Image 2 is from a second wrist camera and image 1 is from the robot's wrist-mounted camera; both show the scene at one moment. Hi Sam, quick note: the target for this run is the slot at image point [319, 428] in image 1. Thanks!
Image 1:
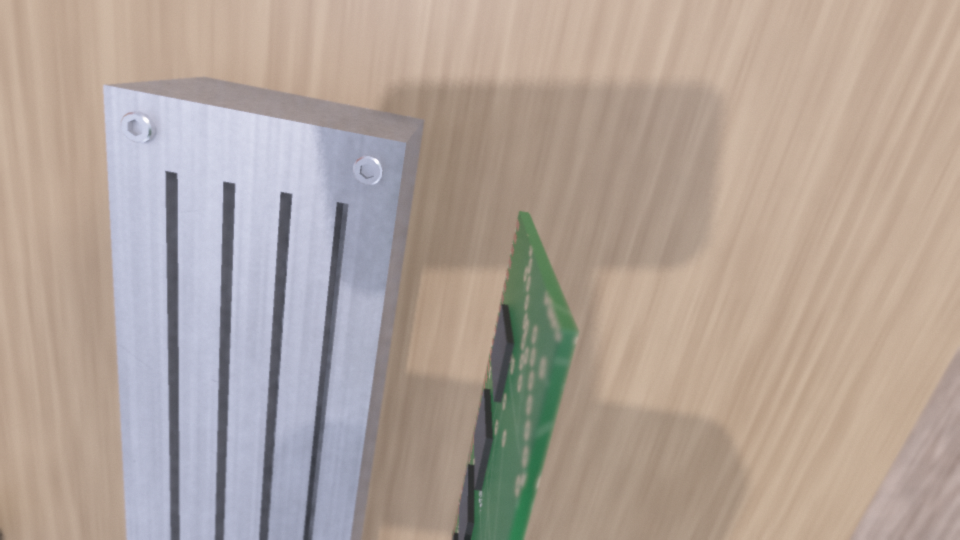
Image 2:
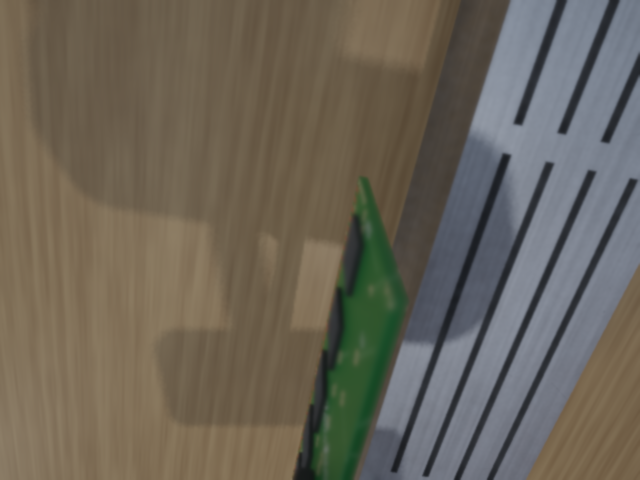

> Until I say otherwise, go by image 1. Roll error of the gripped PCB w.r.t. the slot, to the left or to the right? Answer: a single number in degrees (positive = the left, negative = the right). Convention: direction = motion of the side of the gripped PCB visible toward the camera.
1
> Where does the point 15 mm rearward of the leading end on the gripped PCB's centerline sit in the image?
(471, 525)
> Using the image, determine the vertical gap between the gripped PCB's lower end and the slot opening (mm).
11.6 mm
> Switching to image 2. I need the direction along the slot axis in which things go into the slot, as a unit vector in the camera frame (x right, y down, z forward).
[0.00, -0.39, 0.92]
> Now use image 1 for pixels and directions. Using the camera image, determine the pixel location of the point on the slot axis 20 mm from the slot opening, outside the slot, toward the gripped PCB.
(287, 503)
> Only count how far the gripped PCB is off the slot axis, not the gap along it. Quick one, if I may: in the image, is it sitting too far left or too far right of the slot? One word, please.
right
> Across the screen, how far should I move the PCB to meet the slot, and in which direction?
29.5 mm to the left
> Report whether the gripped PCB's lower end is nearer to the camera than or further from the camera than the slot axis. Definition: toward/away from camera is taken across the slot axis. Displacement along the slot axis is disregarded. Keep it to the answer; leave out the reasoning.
nearer
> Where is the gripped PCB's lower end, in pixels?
(471, 461)
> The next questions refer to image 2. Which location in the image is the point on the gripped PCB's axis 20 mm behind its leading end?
(317, 450)
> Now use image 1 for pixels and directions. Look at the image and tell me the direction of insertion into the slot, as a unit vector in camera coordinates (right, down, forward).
[-0.01, -0.36, 0.93]
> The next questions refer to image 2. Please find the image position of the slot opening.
(441, 339)
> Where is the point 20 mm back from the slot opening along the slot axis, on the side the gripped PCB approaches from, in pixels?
(465, 396)
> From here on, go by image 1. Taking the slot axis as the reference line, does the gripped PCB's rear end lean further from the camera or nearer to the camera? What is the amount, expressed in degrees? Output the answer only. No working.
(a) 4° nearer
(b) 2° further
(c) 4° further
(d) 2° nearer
d
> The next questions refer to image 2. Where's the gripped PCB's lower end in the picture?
(318, 375)
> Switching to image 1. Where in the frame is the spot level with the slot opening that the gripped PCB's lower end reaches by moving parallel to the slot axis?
(471, 421)
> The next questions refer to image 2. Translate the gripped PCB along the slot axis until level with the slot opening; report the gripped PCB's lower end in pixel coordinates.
(318, 343)
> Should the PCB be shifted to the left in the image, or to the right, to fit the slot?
It should be shifted to the right.
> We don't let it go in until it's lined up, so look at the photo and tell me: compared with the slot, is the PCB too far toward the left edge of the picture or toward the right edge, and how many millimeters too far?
Toward the left edge, 30.1 mm
